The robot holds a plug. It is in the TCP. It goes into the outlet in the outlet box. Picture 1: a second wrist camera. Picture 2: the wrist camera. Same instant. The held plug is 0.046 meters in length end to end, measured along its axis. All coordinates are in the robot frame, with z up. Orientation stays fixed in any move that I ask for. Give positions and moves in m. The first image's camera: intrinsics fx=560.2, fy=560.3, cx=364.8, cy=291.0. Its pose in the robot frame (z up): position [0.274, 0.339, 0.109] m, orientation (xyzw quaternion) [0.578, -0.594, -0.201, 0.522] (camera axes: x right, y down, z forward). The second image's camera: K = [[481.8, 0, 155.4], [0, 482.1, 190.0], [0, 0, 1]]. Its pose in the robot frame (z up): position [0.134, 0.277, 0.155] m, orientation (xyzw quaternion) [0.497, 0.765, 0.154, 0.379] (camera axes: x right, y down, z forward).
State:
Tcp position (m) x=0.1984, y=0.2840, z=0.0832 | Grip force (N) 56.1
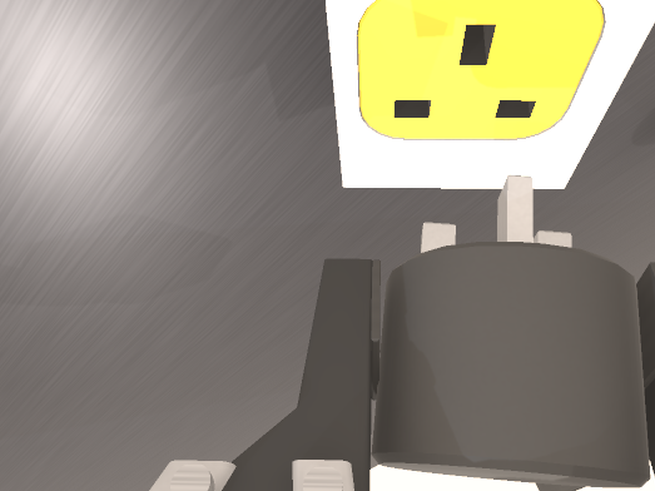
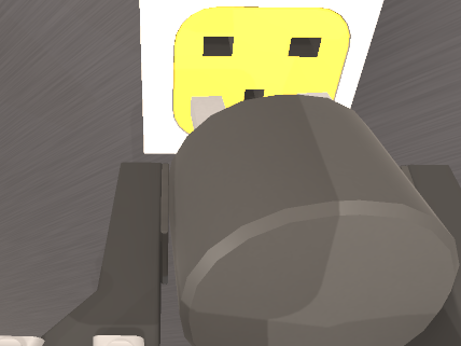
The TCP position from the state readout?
x=0.1984, y=0.2840, z=0.0832
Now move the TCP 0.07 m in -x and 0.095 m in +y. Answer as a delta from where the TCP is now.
x=-0.0700, y=0.0950, z=0.0000
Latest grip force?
56.1 N
